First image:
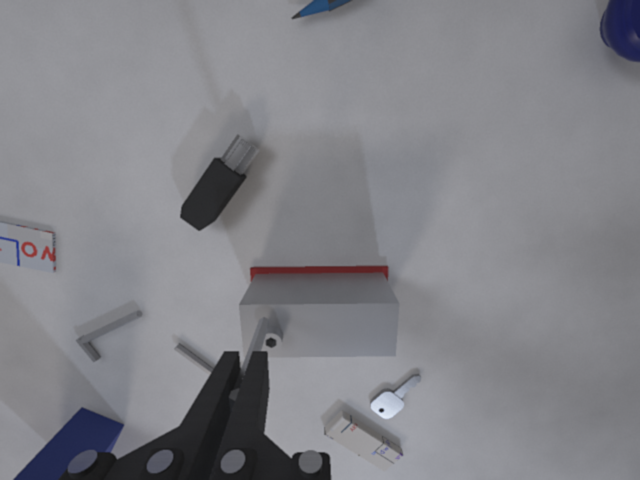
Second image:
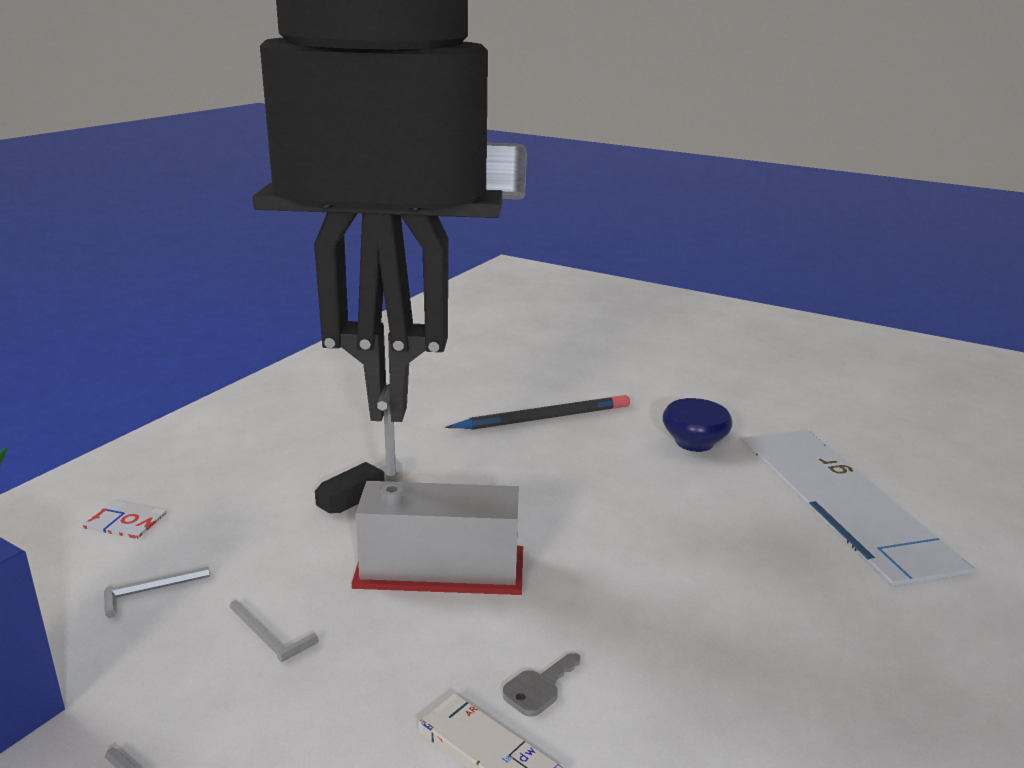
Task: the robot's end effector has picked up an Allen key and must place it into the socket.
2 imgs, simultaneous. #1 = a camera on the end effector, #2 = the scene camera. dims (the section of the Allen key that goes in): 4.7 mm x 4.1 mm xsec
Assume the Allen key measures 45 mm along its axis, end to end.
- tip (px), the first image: (264, 321)
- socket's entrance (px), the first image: (271, 342)
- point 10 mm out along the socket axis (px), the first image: (267, 357)
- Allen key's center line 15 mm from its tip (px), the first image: (257, 342)
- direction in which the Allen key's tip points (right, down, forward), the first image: [0.00, -0.28, 0.96]
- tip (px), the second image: (391, 474)
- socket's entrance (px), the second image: (391, 489)
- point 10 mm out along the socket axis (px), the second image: (391, 470)
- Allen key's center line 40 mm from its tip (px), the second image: (388, 396)
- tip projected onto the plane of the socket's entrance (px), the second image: (391, 476)
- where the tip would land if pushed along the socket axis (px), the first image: (264, 319)
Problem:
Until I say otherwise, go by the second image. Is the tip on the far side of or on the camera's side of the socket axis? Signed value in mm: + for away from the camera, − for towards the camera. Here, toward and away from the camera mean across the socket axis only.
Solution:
11.6
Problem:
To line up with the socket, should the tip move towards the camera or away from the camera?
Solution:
towards
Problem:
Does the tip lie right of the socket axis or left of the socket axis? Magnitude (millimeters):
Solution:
left, 0.1 mm
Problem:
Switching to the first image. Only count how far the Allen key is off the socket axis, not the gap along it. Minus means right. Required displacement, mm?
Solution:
-5.4 mm
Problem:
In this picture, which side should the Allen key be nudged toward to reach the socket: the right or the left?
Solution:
It should be nudged toward the right.
